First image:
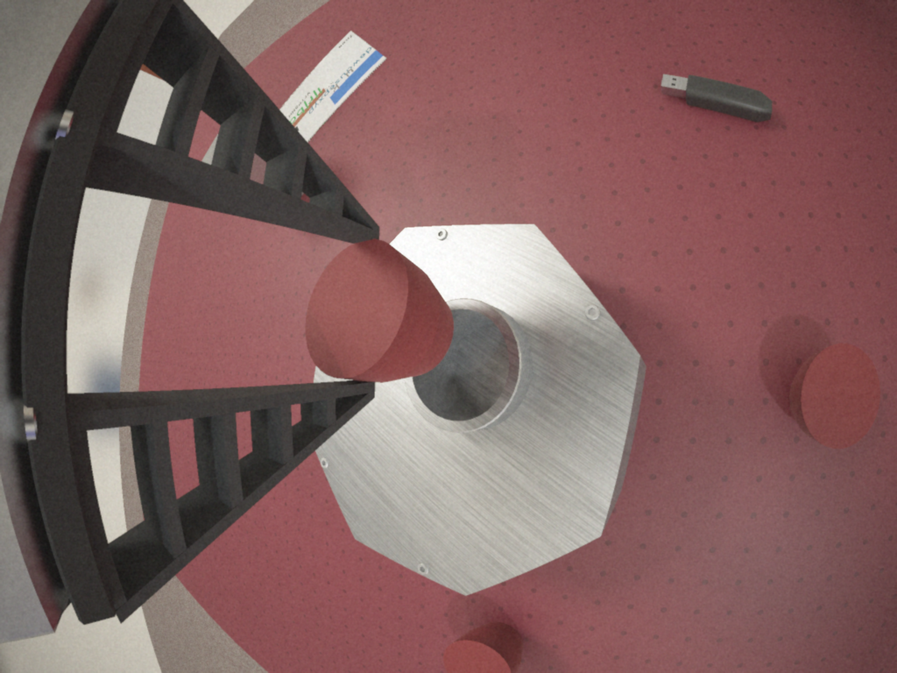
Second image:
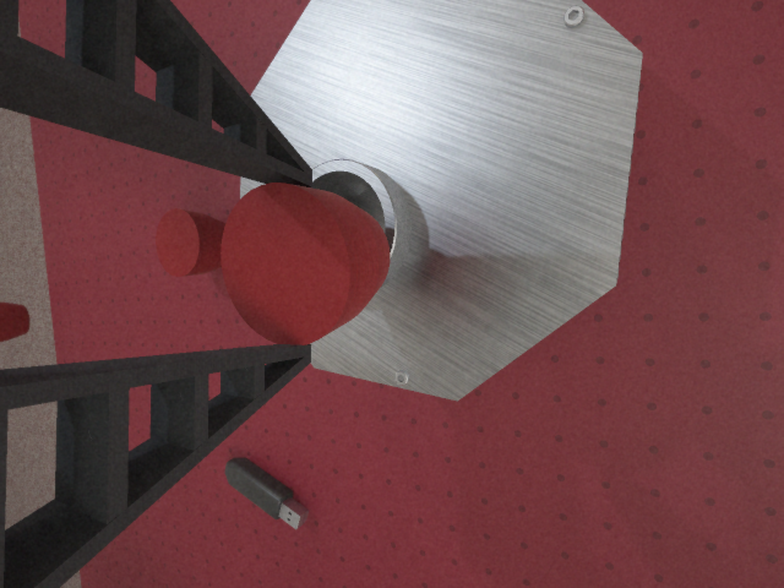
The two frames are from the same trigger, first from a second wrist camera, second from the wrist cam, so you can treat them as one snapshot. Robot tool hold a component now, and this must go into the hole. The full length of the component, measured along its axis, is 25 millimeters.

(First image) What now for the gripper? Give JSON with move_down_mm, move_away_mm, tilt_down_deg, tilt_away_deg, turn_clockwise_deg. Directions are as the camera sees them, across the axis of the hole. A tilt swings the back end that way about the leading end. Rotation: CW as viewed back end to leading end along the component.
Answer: {"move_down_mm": 6.5, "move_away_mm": -9.8, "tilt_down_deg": 6, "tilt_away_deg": -2, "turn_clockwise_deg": 0}
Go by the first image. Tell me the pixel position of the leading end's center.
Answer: [416, 332]
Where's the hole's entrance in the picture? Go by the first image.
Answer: [456, 364]
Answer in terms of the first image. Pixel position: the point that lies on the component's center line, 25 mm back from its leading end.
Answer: [350, 306]
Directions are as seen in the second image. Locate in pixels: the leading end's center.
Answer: [347, 254]
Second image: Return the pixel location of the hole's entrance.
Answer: [336, 228]
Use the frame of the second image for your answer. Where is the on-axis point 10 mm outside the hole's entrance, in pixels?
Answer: [312, 226]
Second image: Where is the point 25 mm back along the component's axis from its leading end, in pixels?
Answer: [280, 267]
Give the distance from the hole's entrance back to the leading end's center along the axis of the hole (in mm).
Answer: 7.9 mm
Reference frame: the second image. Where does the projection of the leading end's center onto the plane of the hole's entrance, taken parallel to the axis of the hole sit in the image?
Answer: [364, 254]
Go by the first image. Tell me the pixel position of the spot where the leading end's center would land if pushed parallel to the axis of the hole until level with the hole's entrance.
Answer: [432, 336]
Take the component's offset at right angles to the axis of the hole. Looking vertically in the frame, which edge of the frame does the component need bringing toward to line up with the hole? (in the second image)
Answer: The top edge
